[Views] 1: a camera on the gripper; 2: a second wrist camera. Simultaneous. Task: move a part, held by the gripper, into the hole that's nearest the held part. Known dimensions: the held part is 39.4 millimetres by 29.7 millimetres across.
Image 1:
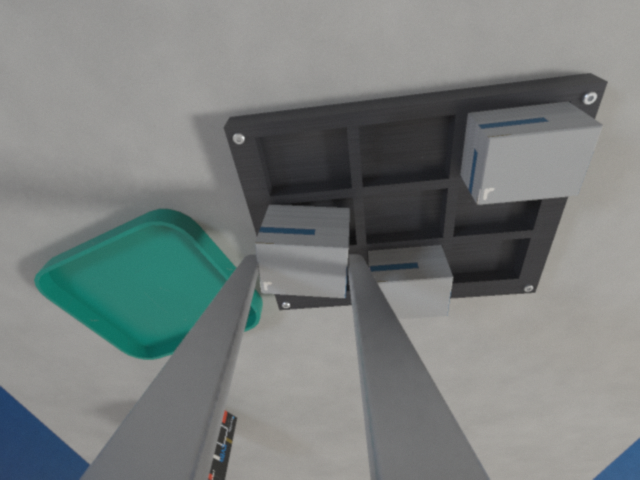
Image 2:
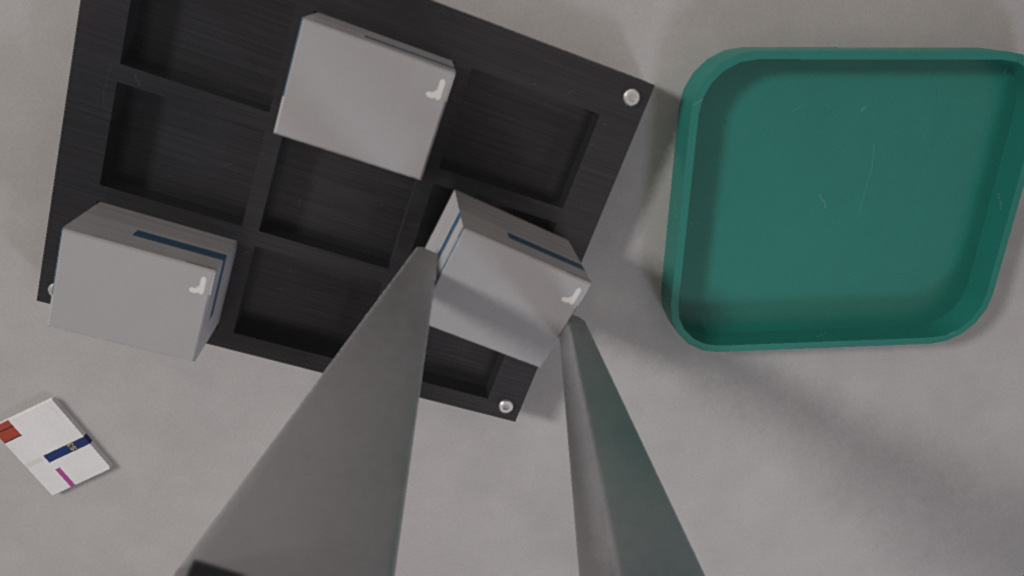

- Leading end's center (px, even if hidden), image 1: x=309, y=230
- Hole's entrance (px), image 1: x=316, y=225
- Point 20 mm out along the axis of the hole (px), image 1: x=314, y=251
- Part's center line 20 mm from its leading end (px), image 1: x=305, y=255
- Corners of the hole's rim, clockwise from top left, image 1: x=271, y=205, x=352, y=197, x=357, y=245, x=283, y=251
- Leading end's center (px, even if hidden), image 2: x=490, y=255
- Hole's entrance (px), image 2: x=480, y=248
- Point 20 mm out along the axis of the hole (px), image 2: x=485, y=271
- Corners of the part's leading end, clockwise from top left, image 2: x=455, y=191, x=565, y=240, x=523, y=314, x=415, y=270
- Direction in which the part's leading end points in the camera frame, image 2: [-0.14, -0.44, 0.89]
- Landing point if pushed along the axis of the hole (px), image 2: x=489, y=251
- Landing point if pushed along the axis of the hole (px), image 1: x=310, y=226
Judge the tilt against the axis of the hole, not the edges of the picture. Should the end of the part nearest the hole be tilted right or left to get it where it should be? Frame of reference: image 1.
left
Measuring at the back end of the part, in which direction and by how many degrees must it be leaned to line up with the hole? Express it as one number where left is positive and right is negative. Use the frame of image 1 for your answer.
-3.6°
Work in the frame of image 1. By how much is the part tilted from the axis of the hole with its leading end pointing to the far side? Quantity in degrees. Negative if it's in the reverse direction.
+1.8
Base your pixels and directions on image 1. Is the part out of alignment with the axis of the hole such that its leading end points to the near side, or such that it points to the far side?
Far side
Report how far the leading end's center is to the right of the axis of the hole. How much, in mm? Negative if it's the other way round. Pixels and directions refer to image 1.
-3.1
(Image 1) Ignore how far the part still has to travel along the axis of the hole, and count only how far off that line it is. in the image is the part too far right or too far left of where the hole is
too far left
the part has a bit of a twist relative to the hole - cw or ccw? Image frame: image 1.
cw
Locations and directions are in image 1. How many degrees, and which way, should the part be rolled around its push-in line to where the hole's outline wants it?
7.3° counterclockwise.
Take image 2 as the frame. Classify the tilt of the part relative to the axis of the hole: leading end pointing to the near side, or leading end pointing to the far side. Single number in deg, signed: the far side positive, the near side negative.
-3.7
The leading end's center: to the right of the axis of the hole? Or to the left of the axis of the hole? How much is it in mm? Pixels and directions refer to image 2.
2.7 mm right
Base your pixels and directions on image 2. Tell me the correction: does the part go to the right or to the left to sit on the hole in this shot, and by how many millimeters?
To the left, 2.7 millimeters
